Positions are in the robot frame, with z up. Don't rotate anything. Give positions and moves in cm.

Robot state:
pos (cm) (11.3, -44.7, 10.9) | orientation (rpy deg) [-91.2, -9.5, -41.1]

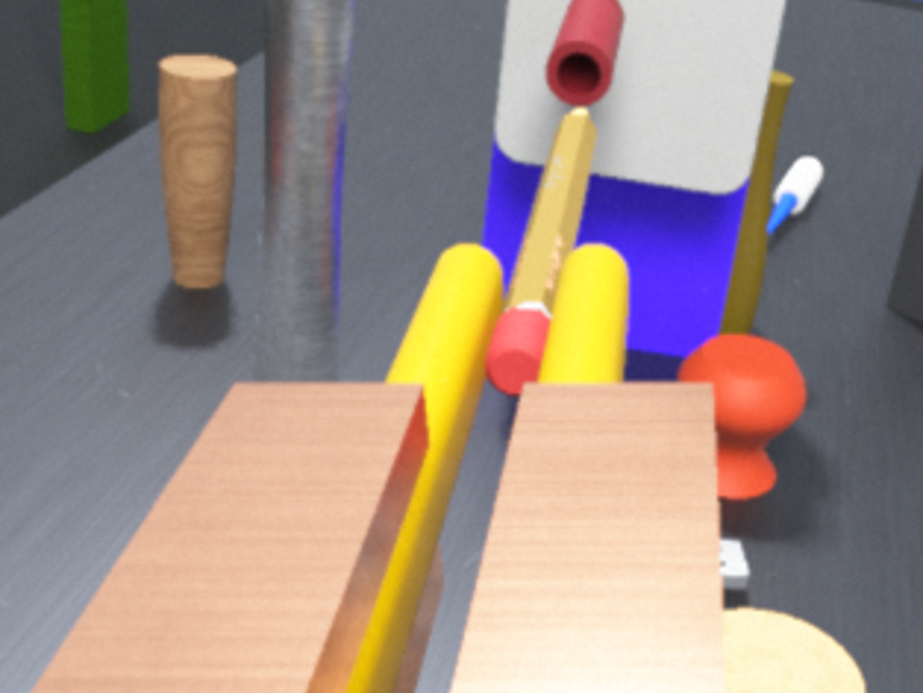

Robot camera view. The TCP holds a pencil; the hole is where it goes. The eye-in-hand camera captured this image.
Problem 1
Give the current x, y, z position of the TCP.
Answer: (11.3, -44.7, 10.9)
